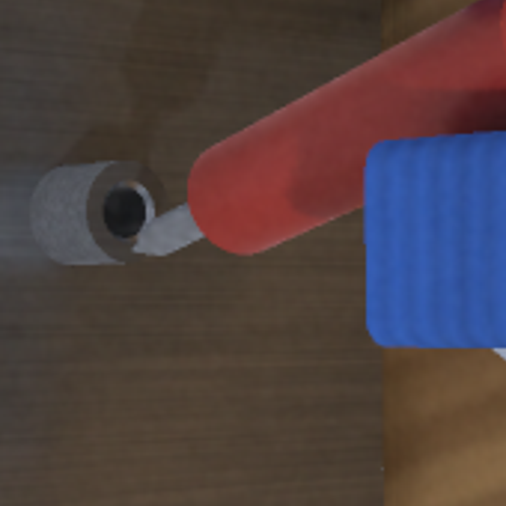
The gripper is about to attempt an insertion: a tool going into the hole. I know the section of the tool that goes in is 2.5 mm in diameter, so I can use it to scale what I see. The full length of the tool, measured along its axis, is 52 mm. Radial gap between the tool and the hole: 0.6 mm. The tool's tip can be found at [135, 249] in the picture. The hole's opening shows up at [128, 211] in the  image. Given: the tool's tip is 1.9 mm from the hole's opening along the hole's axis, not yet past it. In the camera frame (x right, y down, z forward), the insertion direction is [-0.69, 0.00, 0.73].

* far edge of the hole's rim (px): [149, 210]
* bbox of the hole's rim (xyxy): [107, 185, 149, 237]
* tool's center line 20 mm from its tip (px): [273, 180]
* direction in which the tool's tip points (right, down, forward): [-0.54, 0.19, 0.82]
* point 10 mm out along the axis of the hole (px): [216, 206]
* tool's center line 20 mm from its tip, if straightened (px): [323, 242]
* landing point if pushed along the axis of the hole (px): [118, 250]

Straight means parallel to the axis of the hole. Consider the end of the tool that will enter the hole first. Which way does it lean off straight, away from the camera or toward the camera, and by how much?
Away from the camera, 10°

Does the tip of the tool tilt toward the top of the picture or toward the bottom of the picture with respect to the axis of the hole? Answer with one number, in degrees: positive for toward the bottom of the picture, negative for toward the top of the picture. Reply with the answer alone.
11

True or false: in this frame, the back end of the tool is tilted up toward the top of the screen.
True

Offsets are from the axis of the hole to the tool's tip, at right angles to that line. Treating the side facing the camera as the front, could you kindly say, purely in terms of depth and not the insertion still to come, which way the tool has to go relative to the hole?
Toward the back

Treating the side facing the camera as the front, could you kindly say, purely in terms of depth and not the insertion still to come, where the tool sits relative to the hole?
In front of it
